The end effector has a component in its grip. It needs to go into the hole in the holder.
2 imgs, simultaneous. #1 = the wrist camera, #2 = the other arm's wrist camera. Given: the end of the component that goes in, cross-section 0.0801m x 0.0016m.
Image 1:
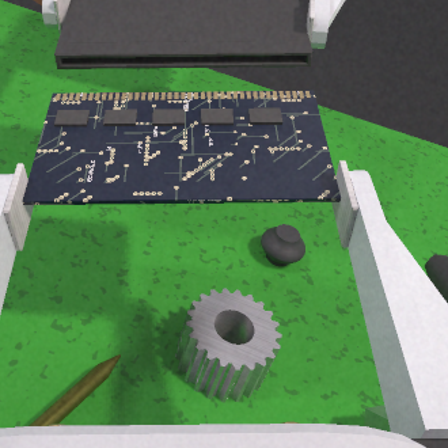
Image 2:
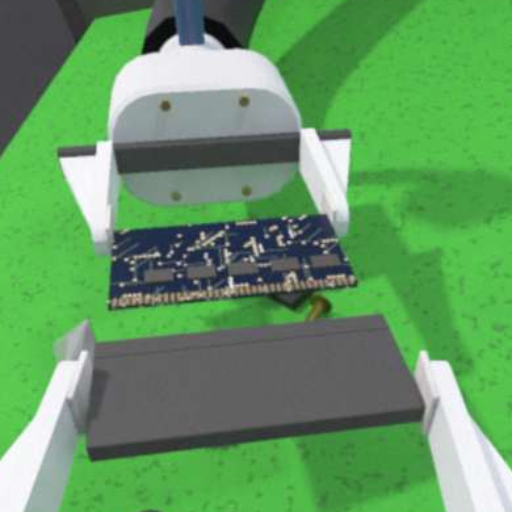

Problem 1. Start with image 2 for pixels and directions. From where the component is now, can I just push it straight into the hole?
Yes. It's lined up and straight, so slide it straight in.
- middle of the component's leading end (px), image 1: [183, 93]
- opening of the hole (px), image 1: [183, 61]
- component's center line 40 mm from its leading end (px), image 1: [182, 186]
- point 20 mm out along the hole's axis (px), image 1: [183, 97]
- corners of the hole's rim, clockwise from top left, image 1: [63, 58], [304, 56], [303, 63], [64, 65]
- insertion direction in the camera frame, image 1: [-0.01, -0.69, 0.73]
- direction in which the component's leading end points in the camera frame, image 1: [-0.01, -0.69, 0.73]
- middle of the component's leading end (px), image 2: [236, 297]
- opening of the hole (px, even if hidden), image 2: [243, 334]
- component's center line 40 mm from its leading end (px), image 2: [223, 231]
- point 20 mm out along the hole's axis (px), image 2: [235, 293]
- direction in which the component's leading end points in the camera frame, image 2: [0.15, 0.68, -0.71]
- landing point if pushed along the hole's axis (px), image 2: [243, 334]
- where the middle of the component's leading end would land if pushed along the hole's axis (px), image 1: [183, 61]
